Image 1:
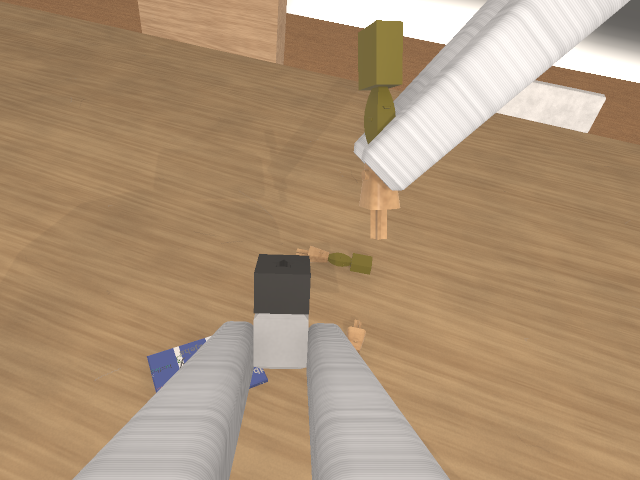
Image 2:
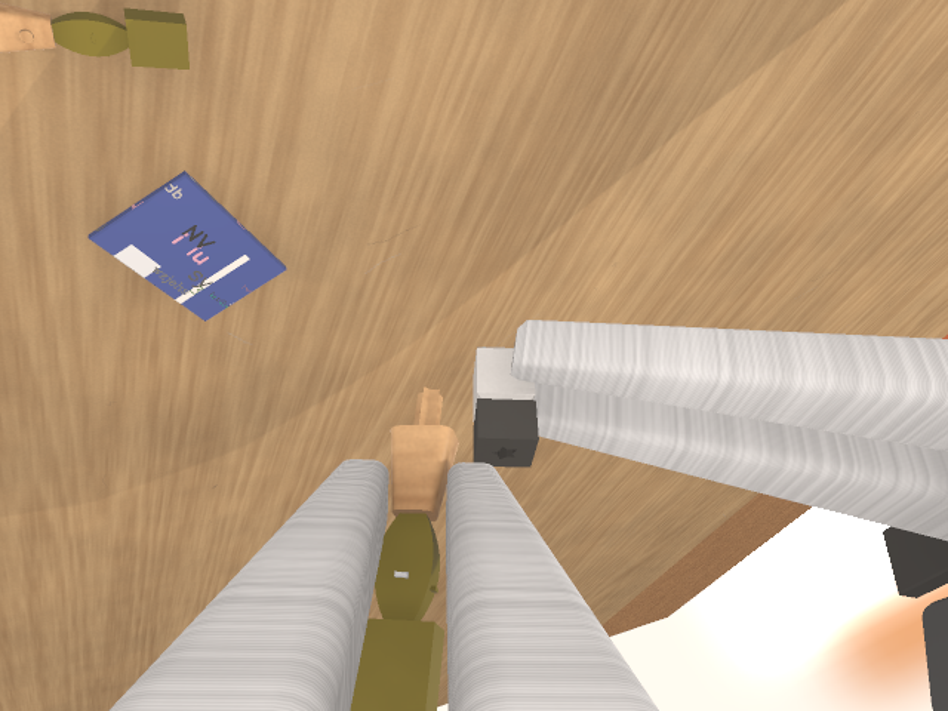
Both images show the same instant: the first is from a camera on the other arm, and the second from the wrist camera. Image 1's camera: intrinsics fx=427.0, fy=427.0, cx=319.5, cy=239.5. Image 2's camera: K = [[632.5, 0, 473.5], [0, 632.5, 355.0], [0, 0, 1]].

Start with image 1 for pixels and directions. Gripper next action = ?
Swing the held insert's back end 5 degrees to the right and 4 degrees nearer to the camera, pivoting on its tip. Twist it 13 degrees clockwise, as seen from its back end. Shift the held insert 22.5 mm to the left and 17.8 mm nearer to the camera. Then push it straight in.
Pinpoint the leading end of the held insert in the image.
(379, 238)
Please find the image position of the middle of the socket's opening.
(283, 263)
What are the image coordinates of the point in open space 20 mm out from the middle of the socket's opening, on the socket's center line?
(285, 173)
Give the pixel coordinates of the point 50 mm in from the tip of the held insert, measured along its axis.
(379, 28)
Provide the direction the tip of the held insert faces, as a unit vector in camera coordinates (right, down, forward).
[0.03, 0.97, 0.22]
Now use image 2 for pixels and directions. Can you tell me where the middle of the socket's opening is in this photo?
(505, 453)
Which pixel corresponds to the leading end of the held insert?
(430, 393)
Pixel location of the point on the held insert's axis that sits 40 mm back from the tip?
(397, 647)
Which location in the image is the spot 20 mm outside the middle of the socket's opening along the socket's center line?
(508, 549)
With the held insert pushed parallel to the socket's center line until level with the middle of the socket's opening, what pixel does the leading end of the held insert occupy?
(431, 383)
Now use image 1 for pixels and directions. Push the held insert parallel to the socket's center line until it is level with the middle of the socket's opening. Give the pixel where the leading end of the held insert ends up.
(378, 245)
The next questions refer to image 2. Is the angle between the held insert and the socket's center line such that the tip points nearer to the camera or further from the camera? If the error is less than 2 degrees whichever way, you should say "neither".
Nearer
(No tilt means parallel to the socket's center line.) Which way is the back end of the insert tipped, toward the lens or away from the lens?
Away from the lens
